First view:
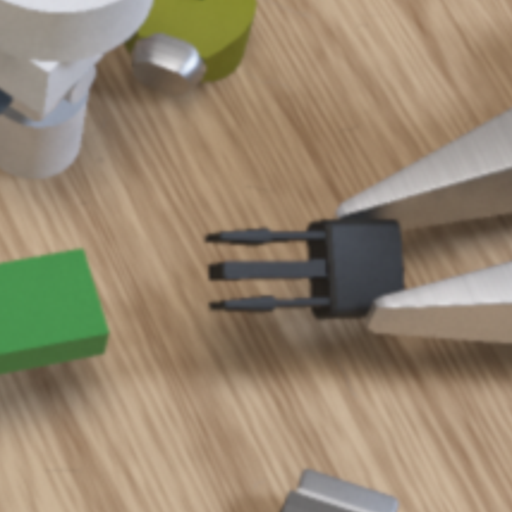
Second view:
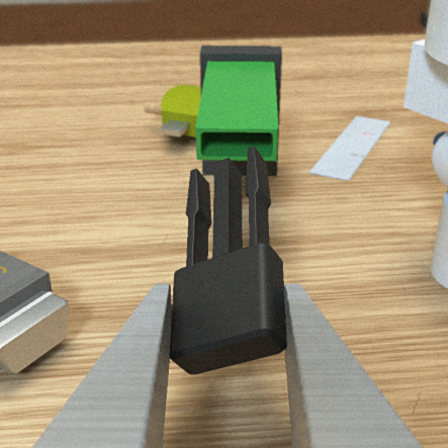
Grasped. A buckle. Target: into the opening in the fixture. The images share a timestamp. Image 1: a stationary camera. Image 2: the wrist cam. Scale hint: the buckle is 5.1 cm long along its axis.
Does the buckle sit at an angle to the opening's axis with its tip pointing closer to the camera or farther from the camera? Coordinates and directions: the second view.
Closer
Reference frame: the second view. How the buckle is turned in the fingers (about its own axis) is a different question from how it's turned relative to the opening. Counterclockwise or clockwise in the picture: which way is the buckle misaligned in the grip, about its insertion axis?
counterclockwise
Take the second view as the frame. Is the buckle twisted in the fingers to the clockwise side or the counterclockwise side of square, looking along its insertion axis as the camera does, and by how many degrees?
the counterclockwise side, 28 degrees
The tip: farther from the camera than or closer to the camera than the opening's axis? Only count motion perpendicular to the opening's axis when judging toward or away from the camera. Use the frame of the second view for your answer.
Closer
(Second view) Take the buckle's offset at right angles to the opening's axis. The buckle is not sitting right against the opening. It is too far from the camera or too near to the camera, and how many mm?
Too near to the camera, by 5.9 mm.
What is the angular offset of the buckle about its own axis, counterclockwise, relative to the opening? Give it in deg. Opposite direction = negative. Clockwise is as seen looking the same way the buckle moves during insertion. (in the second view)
28
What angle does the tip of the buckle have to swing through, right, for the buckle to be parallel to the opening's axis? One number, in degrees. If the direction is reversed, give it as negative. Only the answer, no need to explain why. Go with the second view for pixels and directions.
3
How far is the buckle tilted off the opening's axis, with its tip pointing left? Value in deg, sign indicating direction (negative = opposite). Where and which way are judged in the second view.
3
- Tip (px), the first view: (214, 271)
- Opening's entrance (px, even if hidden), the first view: (94, 300)
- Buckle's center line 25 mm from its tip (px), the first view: (304, 269)
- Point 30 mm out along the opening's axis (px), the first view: (221, 276)
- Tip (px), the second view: (228, 167)
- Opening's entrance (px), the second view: (236, 144)
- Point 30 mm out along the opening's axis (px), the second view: (233, 195)
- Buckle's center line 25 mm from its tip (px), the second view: (227, 250)
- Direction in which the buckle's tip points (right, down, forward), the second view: [0.00, -0.81, 0.58]
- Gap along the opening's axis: 27.0 mm
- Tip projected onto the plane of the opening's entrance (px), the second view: (231, 123)
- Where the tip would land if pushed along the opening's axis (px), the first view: (99, 292)
